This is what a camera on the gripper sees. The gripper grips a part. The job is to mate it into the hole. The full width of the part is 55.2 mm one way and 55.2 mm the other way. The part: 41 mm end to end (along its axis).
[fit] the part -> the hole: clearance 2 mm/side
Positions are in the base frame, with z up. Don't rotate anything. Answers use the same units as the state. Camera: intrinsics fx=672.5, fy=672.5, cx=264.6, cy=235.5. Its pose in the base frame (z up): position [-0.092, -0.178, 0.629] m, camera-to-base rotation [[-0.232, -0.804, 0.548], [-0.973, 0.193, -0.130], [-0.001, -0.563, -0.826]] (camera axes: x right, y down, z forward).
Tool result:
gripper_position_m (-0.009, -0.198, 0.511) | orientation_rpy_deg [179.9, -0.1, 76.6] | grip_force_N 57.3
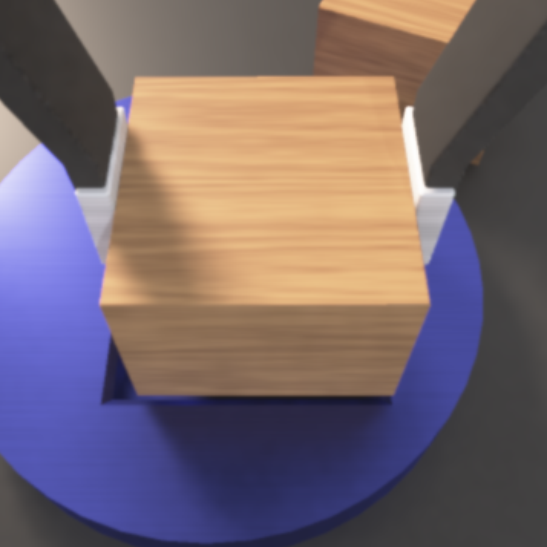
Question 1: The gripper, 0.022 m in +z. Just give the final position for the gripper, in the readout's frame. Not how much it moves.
(-0.009, -0.198, 0.533)
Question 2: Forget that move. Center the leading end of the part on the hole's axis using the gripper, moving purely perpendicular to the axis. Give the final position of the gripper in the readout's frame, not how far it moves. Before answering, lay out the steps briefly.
Now at (-0.009, -0.198, 0.511)
Move by (0.003, 0.004, 0.000)
x: -0.009 + 0.003 = -0.006
y: -0.198 + 0.004 = -0.194
z: 0.511 + 0.000 = 0.511
=> (-0.006, -0.194, 0.511)
